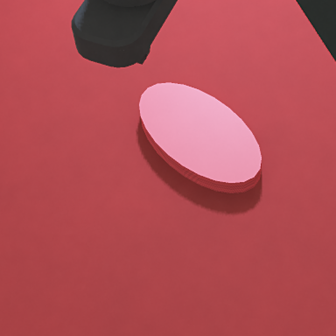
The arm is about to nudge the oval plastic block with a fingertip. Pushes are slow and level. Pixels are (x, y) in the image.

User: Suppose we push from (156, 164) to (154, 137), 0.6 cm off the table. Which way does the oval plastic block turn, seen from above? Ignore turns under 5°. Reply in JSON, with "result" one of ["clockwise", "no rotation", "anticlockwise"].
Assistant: {"result": "clockwise"}
